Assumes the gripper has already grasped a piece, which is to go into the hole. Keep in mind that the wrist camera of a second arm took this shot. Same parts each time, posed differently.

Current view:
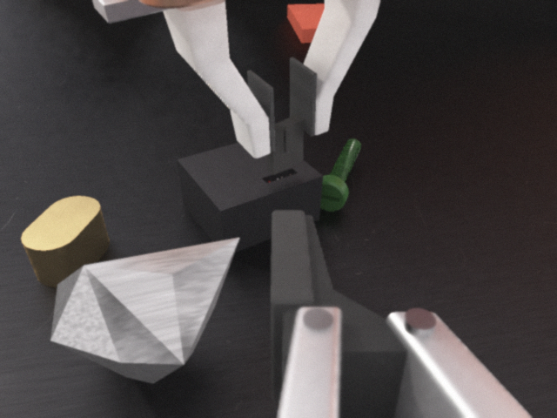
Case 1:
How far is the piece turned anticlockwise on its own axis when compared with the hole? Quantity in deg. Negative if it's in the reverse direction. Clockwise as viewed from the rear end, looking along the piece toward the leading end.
+6.0

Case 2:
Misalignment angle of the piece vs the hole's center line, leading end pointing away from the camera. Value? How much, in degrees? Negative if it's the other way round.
+6.4

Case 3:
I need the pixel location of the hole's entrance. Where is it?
(280, 175)

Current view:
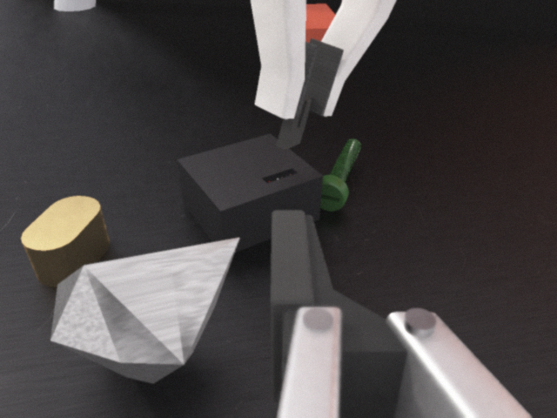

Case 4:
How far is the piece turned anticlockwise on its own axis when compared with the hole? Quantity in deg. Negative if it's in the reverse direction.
+31.0

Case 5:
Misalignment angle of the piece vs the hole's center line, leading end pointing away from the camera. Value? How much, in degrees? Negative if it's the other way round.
-11.3

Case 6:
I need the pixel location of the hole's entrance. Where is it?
(280, 175)

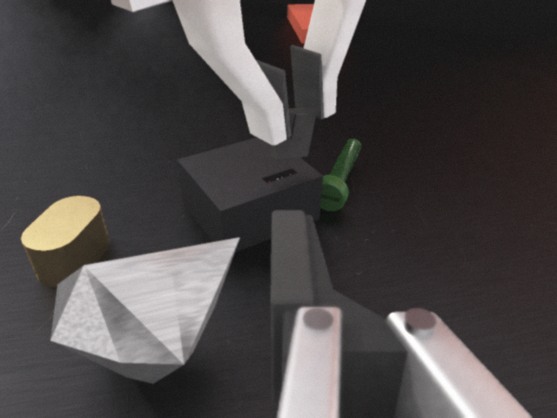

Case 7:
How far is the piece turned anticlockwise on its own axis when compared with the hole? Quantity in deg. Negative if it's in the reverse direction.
-5.5

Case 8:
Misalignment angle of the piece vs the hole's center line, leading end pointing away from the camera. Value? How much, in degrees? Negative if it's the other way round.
-2.7

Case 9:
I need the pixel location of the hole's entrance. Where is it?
(280, 175)

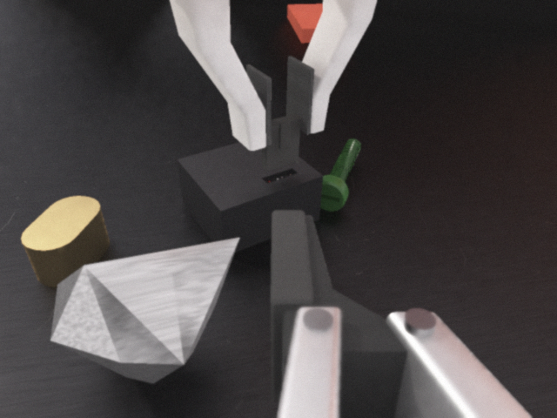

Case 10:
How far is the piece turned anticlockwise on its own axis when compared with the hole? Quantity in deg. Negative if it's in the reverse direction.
0.0

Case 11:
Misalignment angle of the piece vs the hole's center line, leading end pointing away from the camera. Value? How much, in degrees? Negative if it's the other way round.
0.0

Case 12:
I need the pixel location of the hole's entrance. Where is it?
(280, 175)

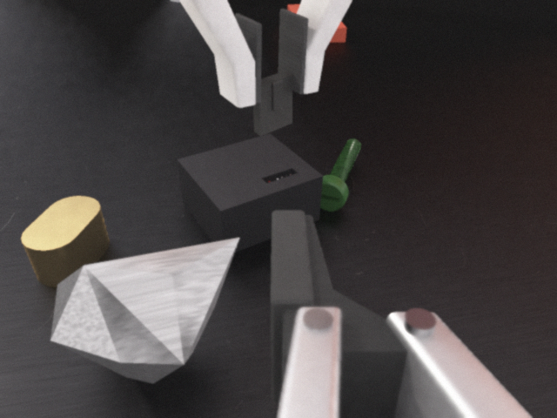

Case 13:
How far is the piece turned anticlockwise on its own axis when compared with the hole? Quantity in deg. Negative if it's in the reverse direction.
+6.7

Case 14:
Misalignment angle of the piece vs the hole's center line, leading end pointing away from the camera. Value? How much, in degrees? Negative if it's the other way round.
+3.3

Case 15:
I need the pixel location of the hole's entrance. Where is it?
(280, 175)

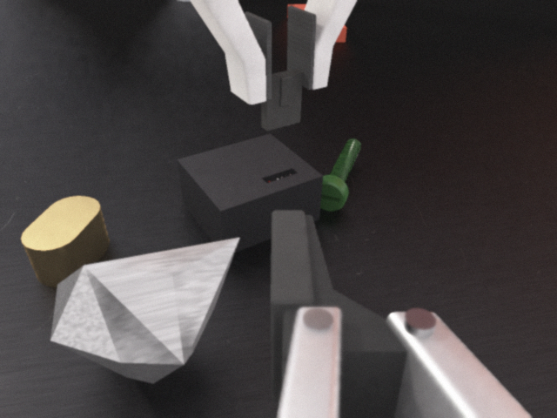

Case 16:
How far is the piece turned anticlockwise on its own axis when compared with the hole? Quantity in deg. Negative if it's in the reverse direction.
0.0

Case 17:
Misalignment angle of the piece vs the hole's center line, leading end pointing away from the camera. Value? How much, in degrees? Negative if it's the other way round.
0.0

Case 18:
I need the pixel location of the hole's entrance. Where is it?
(280, 175)

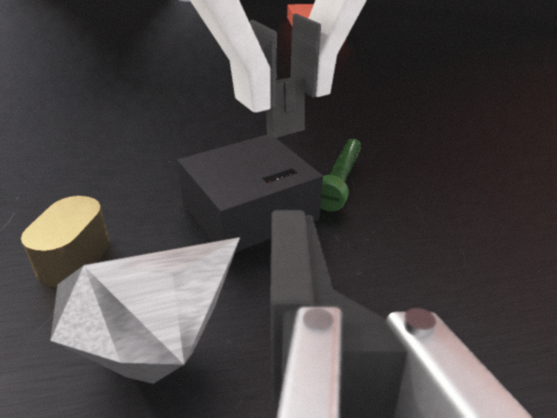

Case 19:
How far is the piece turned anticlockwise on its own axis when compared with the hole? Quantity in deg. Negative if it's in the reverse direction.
+5.6

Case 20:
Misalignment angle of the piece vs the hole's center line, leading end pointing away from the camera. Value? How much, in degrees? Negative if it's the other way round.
-10.2

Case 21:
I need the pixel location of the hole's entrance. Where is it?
(280, 175)

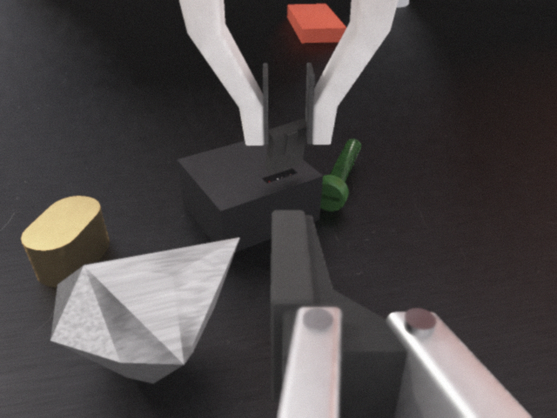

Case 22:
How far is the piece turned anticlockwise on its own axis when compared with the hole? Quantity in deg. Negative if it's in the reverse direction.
-0.2

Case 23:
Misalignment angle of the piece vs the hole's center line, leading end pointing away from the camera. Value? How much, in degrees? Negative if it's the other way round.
+12.2

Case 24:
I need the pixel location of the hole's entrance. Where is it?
(280, 175)
